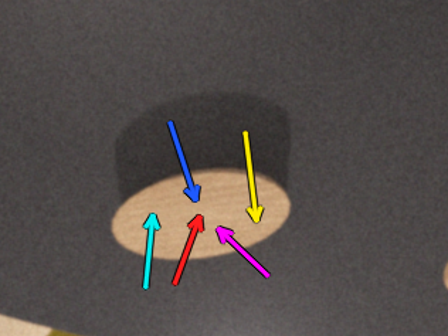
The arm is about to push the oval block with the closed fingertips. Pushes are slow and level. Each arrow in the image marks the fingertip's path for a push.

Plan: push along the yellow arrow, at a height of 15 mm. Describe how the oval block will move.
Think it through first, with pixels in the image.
The push goes from (245, 133) to (256, 219).
In the image, it goes mostly down.
The center of mass is at (199, 212).
The push's line passes right of the center of mass.
Pushing down, right of the center of mass, turns it clockwise.
Answer: It slides, and turns clockwise by about 30° (seen from above).
